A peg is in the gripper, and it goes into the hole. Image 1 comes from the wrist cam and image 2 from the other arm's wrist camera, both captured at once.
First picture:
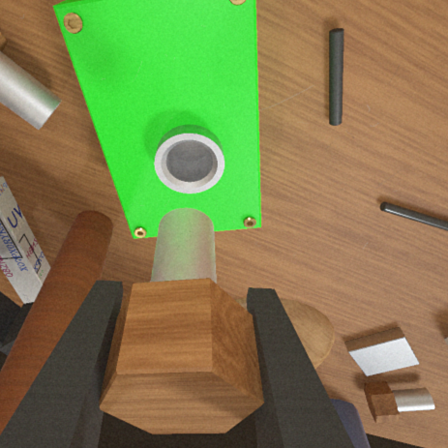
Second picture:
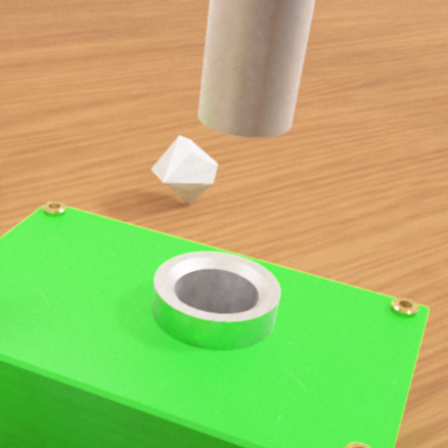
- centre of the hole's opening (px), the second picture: (217, 284)
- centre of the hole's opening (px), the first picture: (189, 165)
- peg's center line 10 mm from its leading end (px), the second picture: (252, 62)
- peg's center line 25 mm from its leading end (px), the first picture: (182, 296)
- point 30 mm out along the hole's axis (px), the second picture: (236, 150)
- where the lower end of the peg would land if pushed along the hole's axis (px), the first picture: (189, 166)

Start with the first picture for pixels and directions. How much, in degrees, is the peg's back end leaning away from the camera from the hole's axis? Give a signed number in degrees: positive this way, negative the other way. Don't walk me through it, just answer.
0
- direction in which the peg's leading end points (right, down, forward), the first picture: [0.04, -0.62, 0.79]
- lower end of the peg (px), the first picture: (186, 229)
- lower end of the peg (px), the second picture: (244, 119)
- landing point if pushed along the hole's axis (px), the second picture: (220, 285)
